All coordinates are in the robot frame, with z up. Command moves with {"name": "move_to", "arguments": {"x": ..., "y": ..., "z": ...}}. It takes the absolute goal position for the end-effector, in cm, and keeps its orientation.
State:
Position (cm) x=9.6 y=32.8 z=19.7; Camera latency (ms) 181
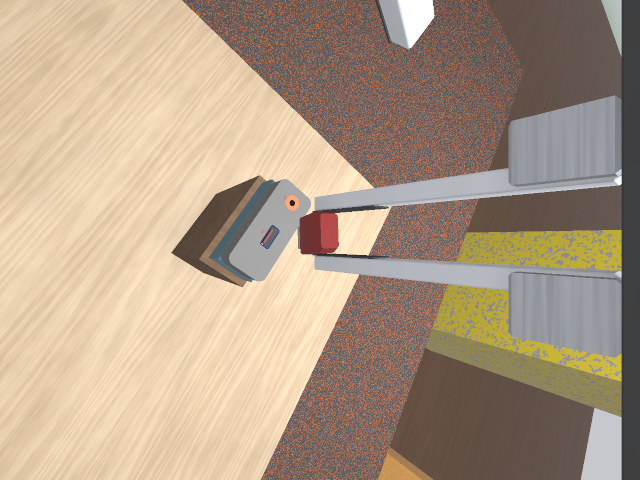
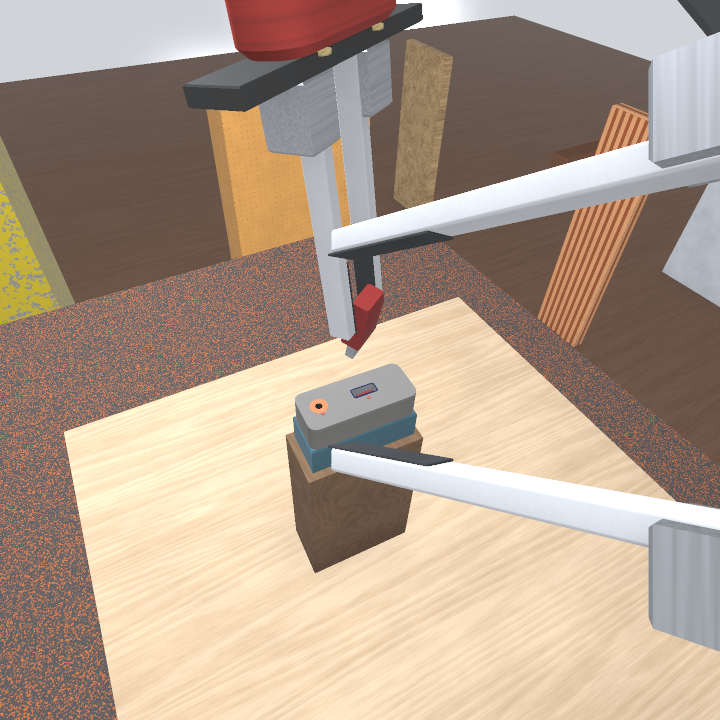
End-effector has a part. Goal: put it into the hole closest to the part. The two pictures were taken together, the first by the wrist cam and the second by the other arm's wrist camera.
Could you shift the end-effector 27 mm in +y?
{"name": "move_to", "arguments": {"x": 9.6, "y": 35.5, "z": 19.7}}
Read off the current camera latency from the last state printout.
181 ms
